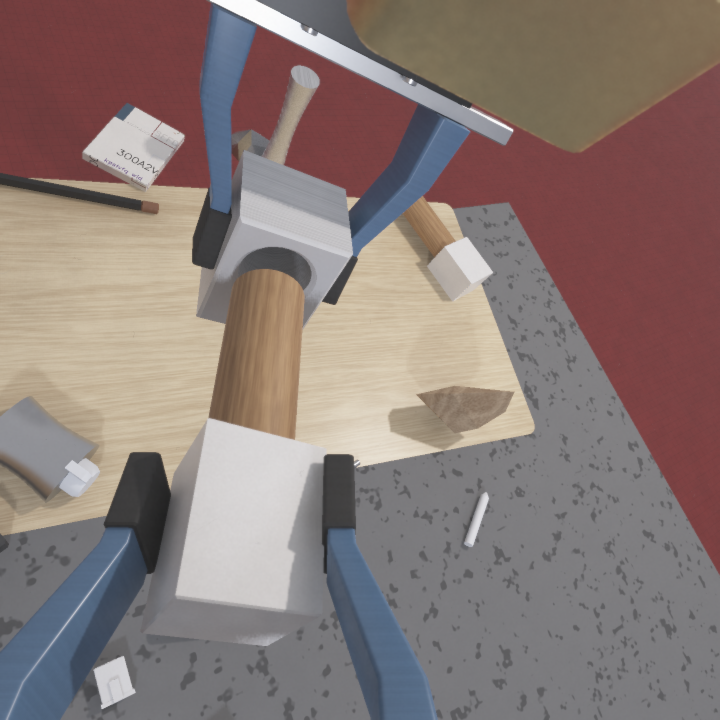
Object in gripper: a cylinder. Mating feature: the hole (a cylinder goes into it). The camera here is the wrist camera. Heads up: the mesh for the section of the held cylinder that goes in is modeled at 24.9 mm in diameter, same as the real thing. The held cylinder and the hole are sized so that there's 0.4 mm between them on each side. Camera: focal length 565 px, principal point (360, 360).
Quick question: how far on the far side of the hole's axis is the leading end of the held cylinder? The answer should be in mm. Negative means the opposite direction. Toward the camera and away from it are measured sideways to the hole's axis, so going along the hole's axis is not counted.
+0.7
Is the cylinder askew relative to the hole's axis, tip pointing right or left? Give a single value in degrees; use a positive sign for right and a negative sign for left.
+4
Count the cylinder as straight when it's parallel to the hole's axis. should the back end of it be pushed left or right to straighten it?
right
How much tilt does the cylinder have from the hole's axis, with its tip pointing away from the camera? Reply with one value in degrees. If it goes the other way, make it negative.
+1
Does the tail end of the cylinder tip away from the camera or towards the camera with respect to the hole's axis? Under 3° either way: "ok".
ok
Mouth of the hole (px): (275, 278)
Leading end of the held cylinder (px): (268, 296)
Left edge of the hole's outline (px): (237, 277)
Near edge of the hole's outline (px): (275, 250)
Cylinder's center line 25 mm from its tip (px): (261, 352)
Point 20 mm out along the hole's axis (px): (274, 321)
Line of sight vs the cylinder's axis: 46°
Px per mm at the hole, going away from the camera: 2.0
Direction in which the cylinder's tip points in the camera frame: [-0.01, -0.78, 0.62]
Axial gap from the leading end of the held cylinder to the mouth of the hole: 8.0 mm
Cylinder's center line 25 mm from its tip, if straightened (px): (267, 353)
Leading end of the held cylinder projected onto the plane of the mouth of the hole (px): (268, 279)
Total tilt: 5°
